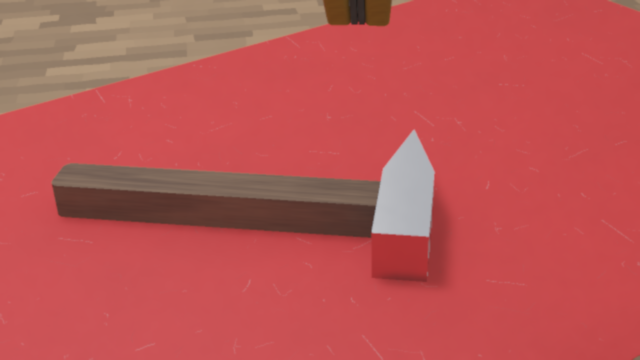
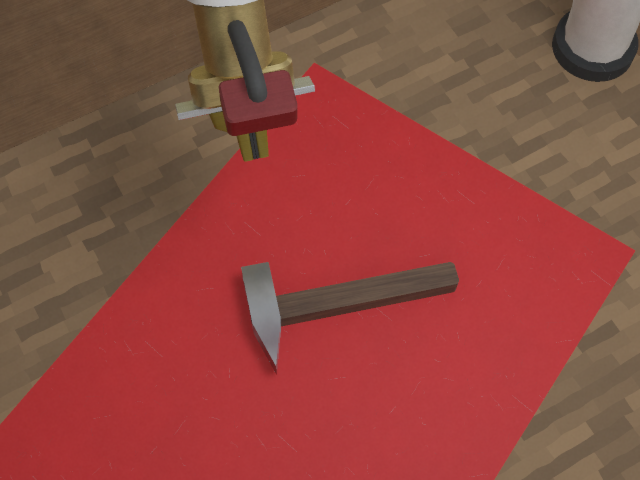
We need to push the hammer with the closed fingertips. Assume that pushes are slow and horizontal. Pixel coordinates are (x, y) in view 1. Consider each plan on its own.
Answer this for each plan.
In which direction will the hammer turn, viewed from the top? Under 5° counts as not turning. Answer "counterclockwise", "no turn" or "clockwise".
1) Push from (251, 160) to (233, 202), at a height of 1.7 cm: counterclockwise
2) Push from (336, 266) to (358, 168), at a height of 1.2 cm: clockwise
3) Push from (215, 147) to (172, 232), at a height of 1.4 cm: counterclockwise
